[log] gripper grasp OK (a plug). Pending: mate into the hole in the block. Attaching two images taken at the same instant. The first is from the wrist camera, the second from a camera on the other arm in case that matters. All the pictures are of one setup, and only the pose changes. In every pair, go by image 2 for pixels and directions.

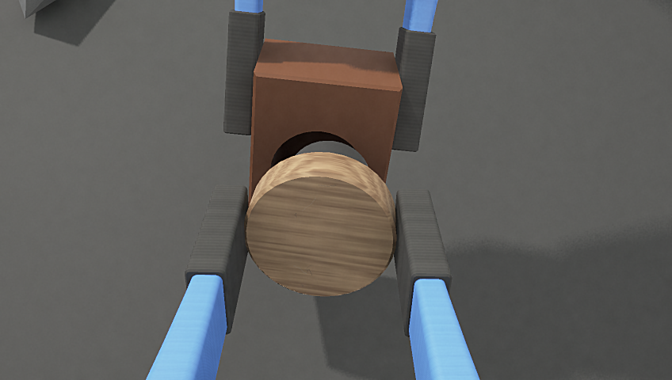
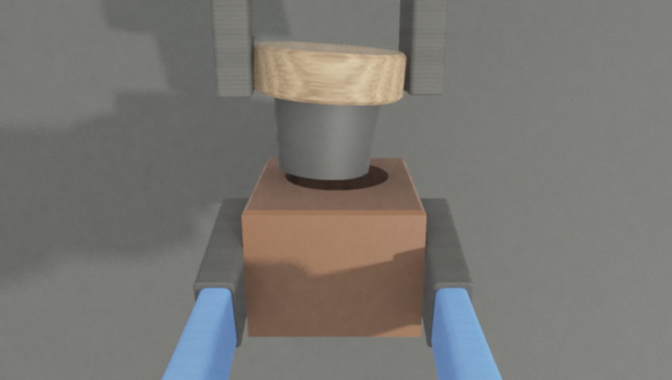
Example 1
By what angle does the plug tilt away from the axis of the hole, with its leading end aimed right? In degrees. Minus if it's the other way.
-4.0
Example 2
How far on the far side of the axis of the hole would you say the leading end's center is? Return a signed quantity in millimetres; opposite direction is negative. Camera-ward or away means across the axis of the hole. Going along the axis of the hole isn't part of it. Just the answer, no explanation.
0

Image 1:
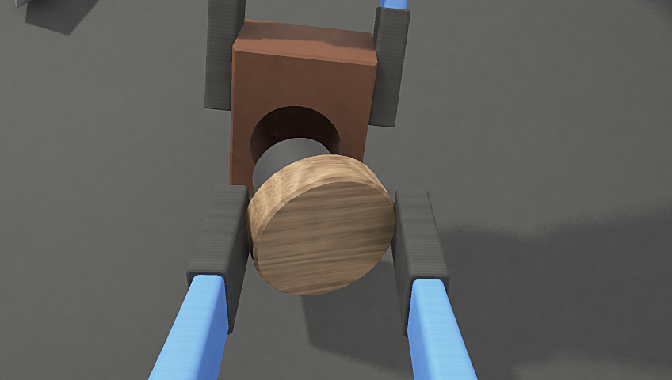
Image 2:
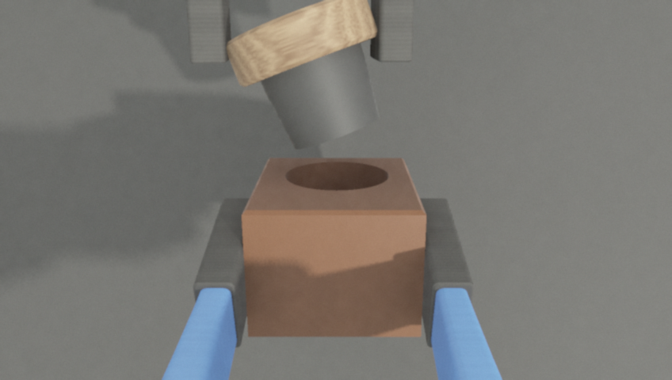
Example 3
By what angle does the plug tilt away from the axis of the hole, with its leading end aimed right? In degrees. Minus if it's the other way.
20.5
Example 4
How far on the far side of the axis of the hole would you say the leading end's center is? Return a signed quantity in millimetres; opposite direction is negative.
3

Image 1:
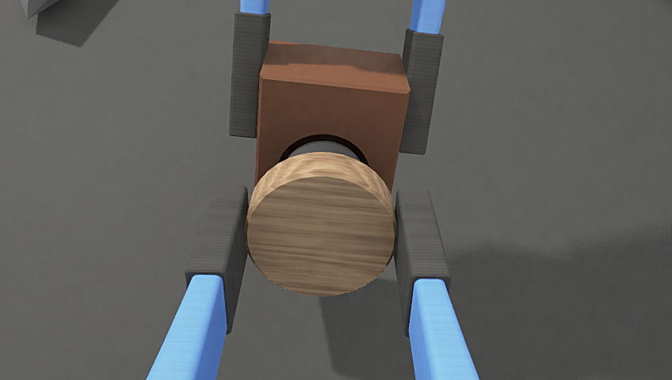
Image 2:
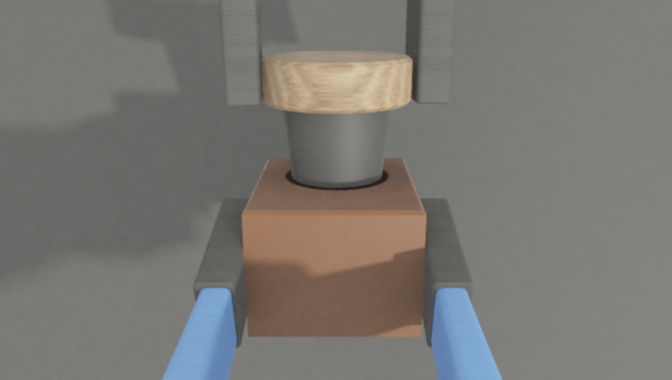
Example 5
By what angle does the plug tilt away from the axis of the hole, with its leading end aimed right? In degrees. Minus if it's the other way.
0.0
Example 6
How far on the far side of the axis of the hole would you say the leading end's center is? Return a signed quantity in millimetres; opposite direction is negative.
0

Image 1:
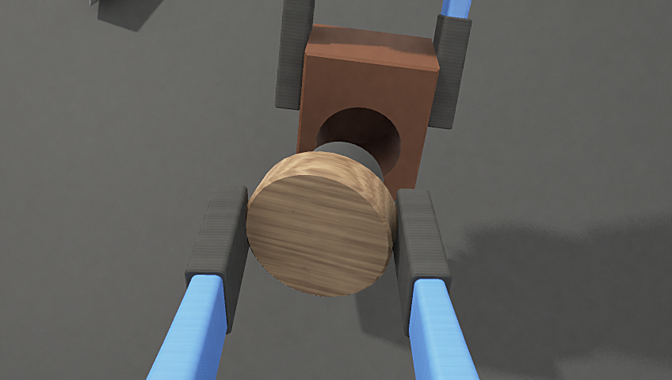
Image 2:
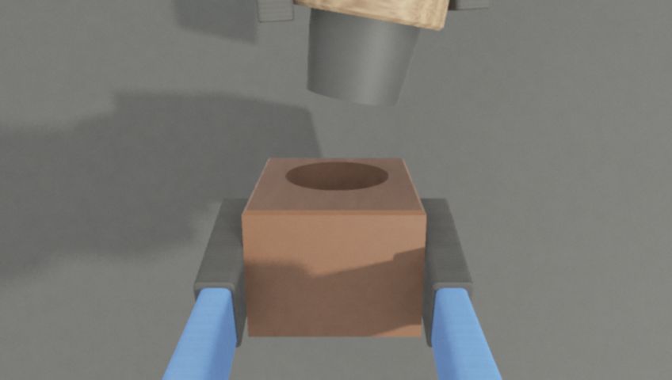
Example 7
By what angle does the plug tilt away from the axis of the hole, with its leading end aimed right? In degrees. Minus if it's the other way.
-9.8
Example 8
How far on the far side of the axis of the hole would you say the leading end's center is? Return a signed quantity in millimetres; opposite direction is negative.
0
